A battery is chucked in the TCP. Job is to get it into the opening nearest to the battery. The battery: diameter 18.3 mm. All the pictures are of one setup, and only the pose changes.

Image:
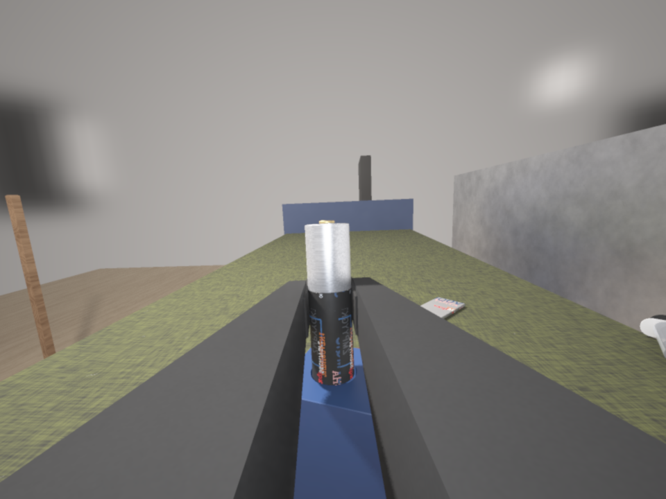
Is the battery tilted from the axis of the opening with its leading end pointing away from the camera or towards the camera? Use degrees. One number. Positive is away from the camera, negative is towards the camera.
-5
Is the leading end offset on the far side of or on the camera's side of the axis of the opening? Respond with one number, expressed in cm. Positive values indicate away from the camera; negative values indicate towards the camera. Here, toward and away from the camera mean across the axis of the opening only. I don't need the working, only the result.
-0.5
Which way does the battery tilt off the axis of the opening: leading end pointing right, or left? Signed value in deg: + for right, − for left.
0
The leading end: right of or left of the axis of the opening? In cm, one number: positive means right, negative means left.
0.0
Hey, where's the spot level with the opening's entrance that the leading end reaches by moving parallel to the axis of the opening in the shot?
(333, 378)

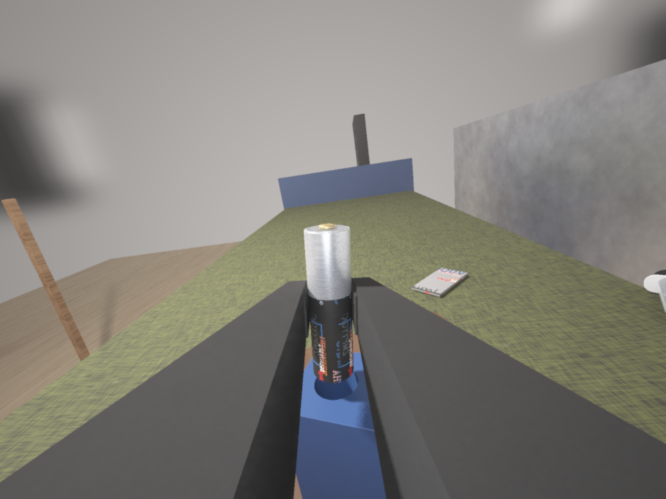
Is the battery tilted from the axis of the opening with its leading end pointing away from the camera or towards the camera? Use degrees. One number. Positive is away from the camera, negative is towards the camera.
-2
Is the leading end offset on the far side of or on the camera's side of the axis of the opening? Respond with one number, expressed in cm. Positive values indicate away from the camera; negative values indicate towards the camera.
-0.3
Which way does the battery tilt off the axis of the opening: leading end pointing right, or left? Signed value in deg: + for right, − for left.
-6
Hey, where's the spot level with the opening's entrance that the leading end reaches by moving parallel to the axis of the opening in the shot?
(336, 386)

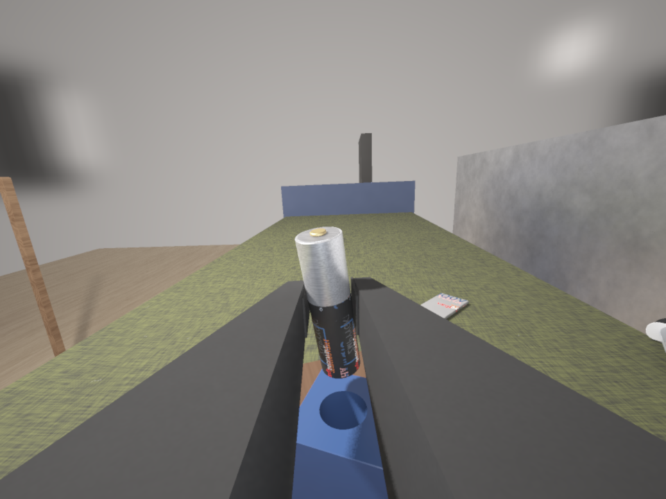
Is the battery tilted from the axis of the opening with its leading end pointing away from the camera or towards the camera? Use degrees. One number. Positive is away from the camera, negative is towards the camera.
+8
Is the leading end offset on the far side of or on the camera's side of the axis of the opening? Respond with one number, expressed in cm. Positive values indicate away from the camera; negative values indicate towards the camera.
+1.2
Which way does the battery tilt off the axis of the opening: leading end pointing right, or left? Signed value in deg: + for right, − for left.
+6
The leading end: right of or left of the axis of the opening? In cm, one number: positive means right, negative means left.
0.0
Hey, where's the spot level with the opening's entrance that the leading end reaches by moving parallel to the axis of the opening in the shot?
(342, 388)

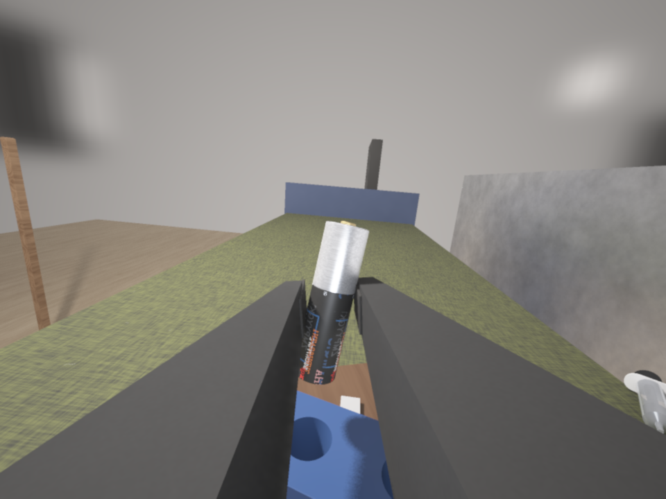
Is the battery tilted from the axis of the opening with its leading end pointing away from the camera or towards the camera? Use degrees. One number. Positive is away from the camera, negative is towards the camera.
-10
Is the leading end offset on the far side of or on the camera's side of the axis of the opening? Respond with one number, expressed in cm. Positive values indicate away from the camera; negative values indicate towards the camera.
+0.6
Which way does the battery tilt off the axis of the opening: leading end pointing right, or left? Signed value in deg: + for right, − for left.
-8
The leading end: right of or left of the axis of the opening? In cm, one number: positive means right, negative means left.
+0.1
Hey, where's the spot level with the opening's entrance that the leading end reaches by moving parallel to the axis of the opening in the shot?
(310, 425)

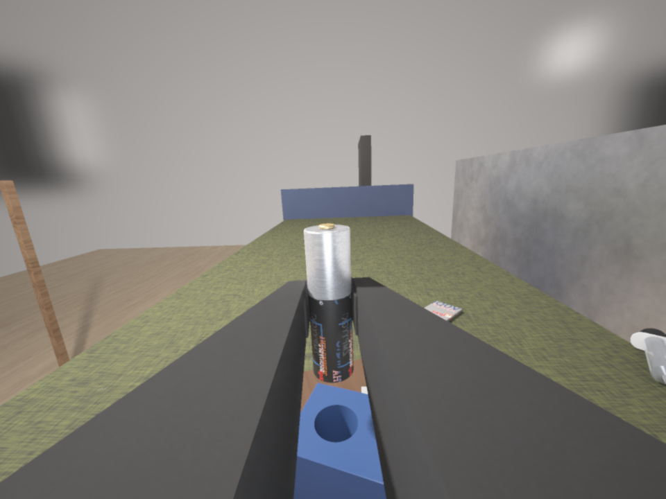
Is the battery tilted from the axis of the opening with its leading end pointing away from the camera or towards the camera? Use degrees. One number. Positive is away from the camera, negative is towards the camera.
0
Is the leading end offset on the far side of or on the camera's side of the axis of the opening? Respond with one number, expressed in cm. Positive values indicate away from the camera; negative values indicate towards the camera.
0.0
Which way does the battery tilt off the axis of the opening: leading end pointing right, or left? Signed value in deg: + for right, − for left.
0
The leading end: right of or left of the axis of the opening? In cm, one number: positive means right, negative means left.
0.0
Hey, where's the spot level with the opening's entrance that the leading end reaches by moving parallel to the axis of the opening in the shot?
(336, 422)

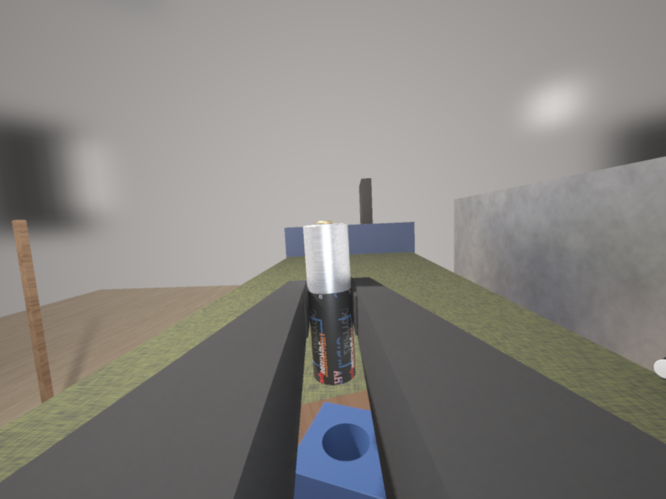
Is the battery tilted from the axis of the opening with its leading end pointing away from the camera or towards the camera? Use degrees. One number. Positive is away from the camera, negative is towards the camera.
0
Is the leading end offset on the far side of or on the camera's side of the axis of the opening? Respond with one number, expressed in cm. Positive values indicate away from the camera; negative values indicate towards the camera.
+0.2
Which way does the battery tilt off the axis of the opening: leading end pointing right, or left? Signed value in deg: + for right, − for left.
+1
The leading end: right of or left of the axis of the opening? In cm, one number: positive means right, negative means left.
-0.4
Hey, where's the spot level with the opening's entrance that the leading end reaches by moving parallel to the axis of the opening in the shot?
(337, 437)

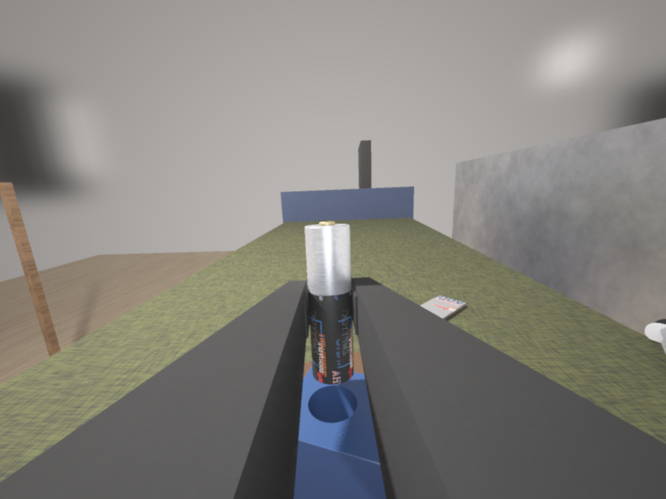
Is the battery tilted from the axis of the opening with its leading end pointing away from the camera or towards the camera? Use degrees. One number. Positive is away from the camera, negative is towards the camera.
-4
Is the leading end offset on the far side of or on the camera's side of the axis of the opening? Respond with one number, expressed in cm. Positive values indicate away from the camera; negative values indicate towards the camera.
+0.6
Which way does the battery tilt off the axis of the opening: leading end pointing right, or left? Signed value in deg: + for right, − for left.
0
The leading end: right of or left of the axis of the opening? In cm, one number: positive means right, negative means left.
+0.1
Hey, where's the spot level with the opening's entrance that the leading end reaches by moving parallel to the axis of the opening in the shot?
(334, 393)

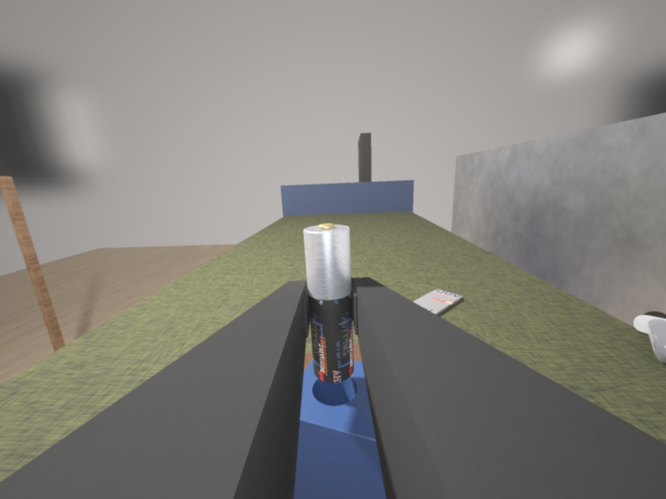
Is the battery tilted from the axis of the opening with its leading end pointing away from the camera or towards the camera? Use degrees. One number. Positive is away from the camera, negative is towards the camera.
0
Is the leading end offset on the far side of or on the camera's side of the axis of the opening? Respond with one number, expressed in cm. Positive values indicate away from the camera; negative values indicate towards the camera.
-0.1
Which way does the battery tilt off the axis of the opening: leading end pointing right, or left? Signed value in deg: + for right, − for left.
0
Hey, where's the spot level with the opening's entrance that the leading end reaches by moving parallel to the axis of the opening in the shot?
(334, 390)
